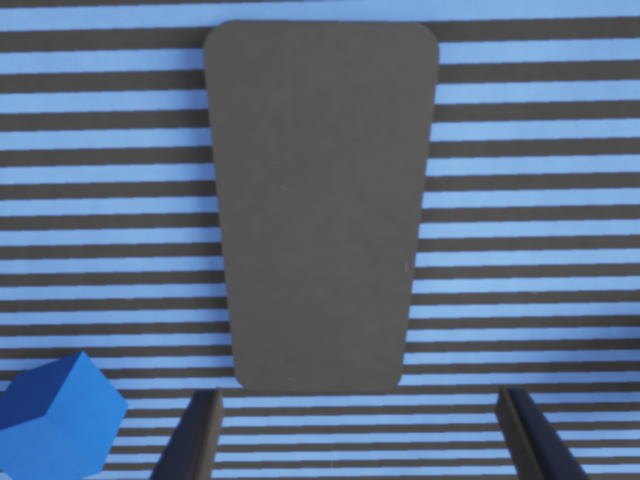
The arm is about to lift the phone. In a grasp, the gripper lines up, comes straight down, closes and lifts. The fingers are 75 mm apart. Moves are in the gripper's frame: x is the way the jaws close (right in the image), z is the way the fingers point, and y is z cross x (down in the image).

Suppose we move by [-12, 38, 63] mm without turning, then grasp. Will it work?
Yes.
